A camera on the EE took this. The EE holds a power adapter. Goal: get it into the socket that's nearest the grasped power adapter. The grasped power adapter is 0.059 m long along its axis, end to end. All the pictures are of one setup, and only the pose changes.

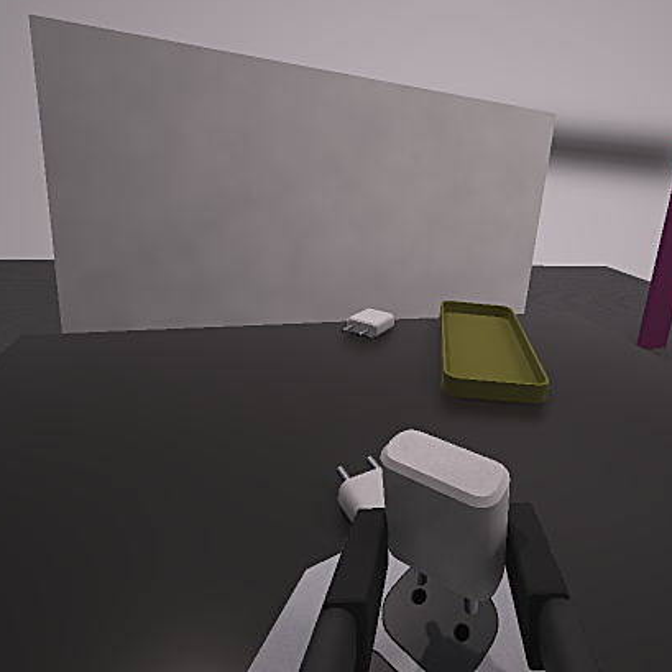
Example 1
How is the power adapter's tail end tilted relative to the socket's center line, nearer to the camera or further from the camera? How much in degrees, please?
0 degrees
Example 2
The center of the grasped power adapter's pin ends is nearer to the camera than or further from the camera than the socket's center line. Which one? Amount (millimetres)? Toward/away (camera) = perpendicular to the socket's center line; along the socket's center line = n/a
1.0 mm nearer
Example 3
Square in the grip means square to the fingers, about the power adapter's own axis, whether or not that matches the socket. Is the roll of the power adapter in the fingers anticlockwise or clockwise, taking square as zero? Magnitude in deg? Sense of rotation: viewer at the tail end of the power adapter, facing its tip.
31 degrees clockwise
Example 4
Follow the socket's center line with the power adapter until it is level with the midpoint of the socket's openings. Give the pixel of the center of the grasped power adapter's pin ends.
(445,616)

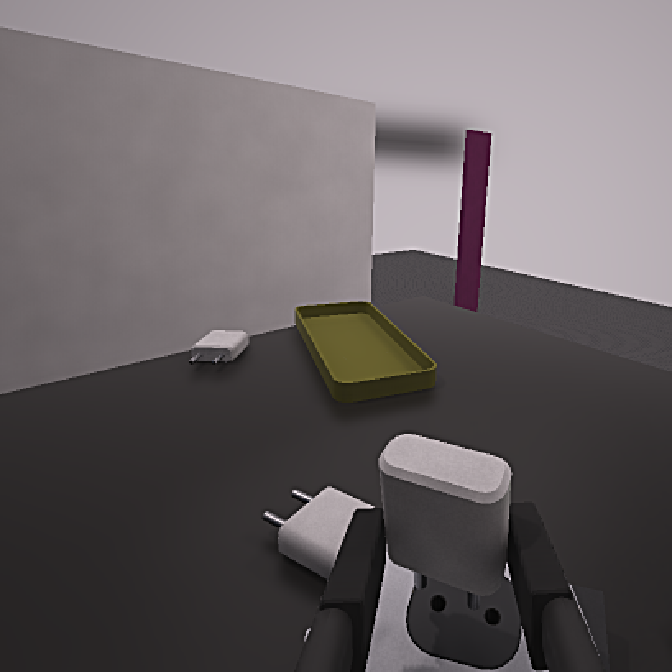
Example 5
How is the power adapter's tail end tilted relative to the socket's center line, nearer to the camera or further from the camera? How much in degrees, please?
0 degrees
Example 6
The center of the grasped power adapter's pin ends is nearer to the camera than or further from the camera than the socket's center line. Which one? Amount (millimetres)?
1.2 mm nearer
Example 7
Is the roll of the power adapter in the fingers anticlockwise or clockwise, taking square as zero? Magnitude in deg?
23 degrees clockwise
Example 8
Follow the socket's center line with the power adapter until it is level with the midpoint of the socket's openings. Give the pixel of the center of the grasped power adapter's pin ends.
(446,612)
